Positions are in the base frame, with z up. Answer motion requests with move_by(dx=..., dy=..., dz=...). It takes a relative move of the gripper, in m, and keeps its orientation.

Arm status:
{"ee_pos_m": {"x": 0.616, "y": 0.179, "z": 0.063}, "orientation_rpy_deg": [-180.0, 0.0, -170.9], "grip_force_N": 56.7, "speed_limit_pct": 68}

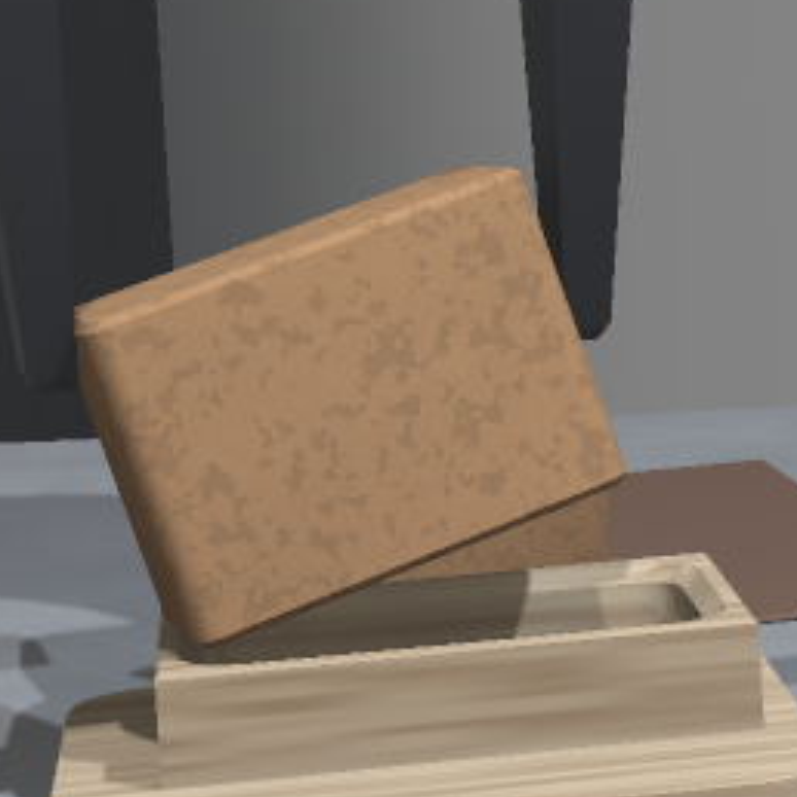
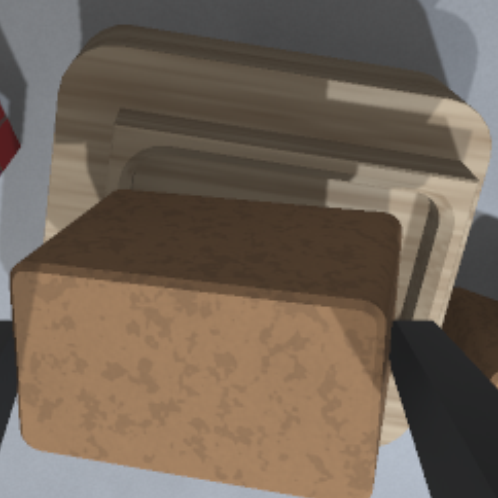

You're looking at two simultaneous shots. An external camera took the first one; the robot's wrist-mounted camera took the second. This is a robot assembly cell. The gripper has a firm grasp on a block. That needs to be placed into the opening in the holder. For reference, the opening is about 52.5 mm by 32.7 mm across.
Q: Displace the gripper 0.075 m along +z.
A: move_by(dx=0.000, dy=0.000, dz=0.075)
